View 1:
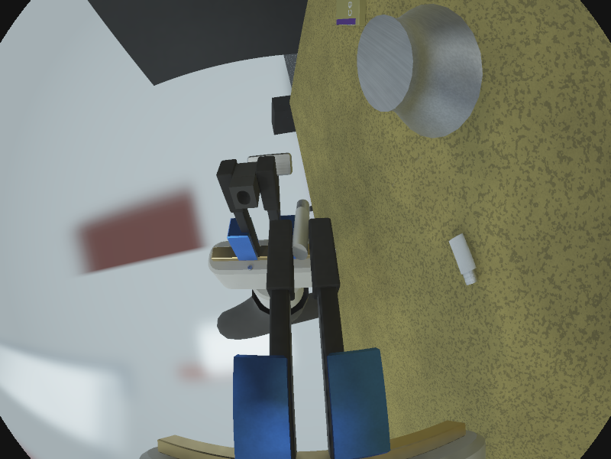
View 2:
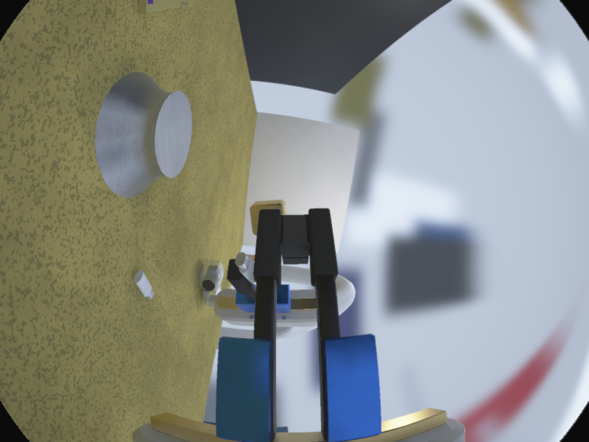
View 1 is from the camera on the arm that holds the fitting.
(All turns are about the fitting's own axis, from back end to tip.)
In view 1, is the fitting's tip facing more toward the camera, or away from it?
Away
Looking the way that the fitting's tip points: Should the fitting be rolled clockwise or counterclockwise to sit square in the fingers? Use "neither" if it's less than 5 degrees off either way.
Clockwise
